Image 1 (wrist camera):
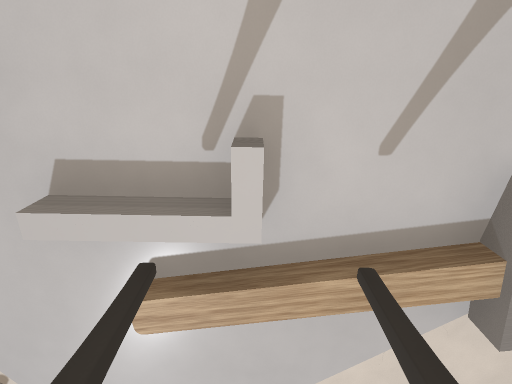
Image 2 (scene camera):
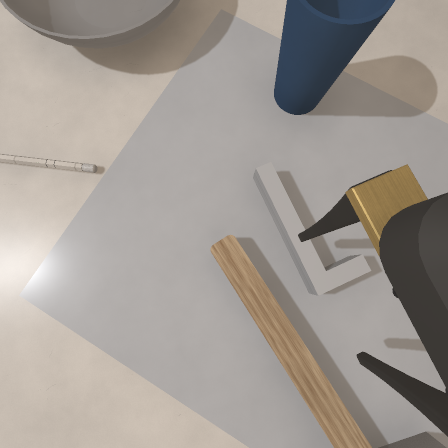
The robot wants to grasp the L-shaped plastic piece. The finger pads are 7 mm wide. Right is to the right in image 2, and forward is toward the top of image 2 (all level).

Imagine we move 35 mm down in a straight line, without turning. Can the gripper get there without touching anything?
No
